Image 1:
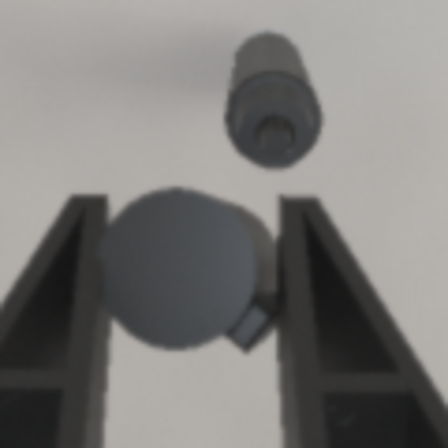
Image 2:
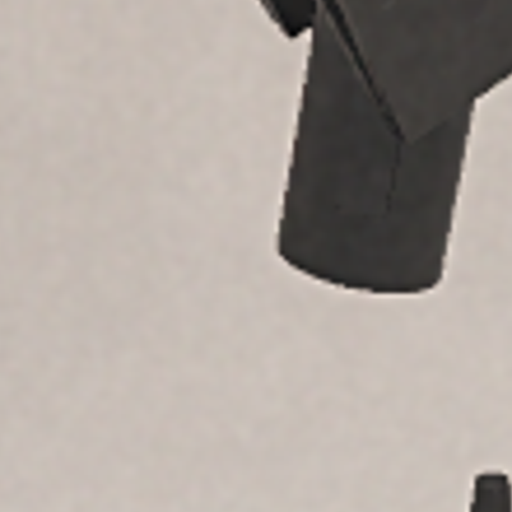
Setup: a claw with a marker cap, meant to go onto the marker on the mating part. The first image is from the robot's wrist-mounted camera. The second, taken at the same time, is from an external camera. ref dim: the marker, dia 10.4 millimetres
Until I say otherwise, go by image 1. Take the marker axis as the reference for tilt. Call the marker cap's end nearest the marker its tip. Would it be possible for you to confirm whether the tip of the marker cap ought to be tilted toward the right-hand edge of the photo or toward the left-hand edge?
It ought to be tilted toward the left-hand edge.
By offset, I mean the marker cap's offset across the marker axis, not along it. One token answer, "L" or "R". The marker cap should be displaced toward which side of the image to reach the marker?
R
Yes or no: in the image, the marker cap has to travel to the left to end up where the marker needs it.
No
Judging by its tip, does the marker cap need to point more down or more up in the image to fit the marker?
up
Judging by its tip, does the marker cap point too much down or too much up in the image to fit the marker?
down
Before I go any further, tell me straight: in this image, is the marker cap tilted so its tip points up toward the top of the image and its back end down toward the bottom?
No
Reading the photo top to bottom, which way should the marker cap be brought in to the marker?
Toward the top
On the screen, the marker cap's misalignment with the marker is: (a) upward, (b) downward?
(b) downward
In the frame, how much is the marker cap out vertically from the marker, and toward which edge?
10.6 mm, toward the bottom edge
